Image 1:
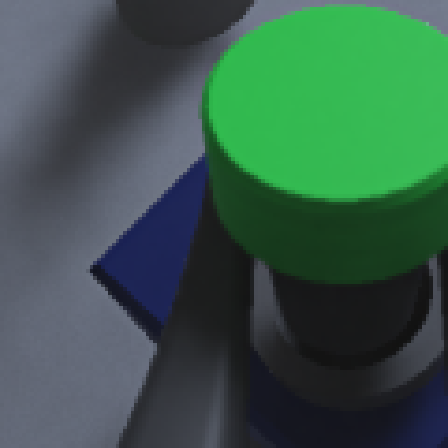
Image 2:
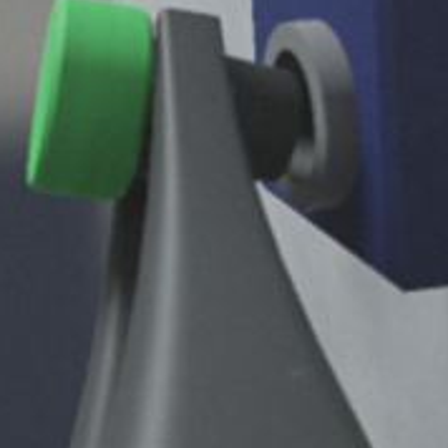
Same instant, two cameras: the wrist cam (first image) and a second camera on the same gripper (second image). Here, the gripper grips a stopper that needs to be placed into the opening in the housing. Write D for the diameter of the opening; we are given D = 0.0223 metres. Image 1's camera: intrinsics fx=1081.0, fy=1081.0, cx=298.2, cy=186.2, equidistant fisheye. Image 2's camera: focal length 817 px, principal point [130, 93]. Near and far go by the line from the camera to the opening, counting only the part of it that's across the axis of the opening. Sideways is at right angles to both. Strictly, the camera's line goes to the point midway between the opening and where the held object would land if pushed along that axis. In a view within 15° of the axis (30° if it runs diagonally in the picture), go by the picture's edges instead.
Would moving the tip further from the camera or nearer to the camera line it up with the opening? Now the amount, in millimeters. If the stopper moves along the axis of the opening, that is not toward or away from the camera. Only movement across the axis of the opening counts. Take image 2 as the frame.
Further, 0.6 mm

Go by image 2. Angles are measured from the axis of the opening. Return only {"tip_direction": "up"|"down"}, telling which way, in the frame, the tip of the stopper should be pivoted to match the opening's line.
{"tip_direction": "up"}

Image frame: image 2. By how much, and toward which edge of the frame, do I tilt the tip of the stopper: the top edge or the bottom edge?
13° toward the top edge

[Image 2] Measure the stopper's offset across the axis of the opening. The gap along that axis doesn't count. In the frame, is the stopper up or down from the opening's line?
It's down from the line in the frame.

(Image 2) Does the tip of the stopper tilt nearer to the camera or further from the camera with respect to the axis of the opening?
Further
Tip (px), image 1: [346, 295]
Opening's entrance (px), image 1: [351, 292]
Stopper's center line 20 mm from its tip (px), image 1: [345, 202]
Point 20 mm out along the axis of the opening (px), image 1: [322, 225]
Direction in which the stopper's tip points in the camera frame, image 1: [0.04, 0.63, 0.77]
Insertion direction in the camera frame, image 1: [0.22, 0.49, 0.85]
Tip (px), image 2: [279, 126]
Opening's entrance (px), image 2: [290, 116]
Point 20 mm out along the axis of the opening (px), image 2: [170, 128]
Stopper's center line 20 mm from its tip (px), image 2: [159, 108]
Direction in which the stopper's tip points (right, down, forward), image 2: [0.98, 0.15, 0.16]
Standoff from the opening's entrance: 2.3 mm
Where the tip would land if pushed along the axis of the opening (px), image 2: [292, 125]
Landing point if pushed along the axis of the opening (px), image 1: [349, 302]

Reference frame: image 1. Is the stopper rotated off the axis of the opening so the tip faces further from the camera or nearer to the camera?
Nearer

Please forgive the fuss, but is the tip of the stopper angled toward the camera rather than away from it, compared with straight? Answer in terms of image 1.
Yes
